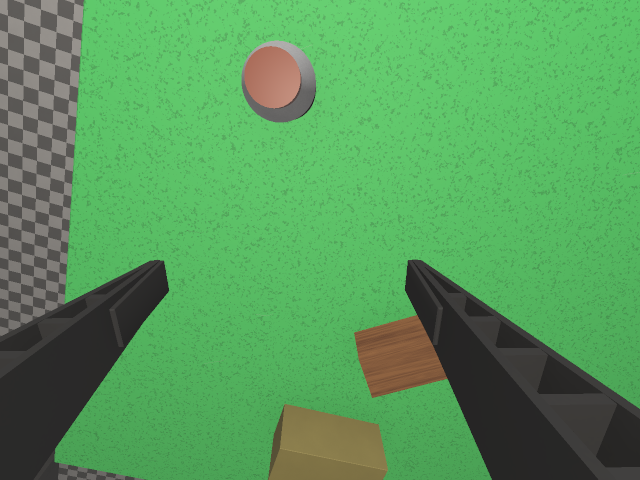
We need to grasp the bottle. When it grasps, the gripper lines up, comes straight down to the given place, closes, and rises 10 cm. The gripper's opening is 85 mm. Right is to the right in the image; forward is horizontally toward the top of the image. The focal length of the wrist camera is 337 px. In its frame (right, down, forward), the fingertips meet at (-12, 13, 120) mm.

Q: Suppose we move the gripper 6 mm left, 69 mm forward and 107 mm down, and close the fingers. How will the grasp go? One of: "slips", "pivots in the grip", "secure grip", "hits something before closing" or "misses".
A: secure grip
